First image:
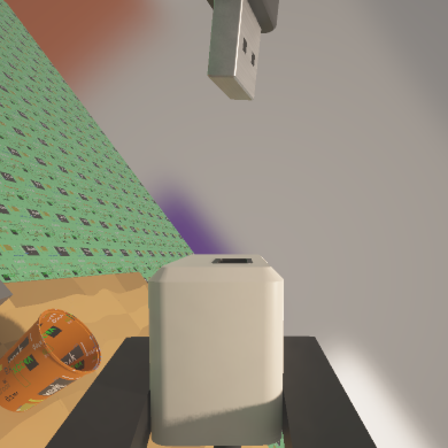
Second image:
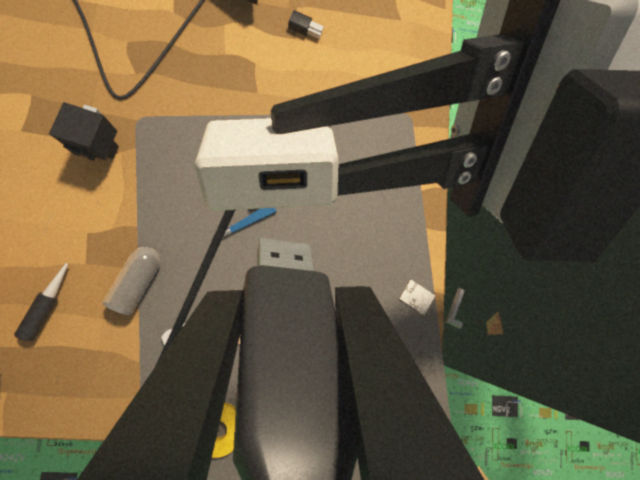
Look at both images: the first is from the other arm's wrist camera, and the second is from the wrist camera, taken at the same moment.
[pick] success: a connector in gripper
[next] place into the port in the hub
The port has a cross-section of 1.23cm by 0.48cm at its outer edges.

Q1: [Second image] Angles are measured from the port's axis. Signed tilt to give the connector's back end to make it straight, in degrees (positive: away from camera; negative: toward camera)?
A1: +6°
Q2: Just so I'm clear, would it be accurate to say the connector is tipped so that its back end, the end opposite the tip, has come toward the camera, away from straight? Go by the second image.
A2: Yes
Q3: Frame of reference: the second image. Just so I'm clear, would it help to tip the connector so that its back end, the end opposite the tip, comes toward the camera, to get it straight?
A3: No
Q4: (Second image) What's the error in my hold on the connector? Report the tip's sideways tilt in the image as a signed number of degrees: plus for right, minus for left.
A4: -2°
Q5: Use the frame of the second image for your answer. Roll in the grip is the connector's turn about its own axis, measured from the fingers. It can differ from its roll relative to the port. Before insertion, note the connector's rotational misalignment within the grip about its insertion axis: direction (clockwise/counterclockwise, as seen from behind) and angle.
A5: Clockwise, 15°
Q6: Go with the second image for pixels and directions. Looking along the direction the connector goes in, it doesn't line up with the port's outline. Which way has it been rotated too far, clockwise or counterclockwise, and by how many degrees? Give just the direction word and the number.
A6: clockwise 16
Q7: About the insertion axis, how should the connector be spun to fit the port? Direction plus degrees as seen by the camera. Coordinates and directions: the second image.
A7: CCW 16°
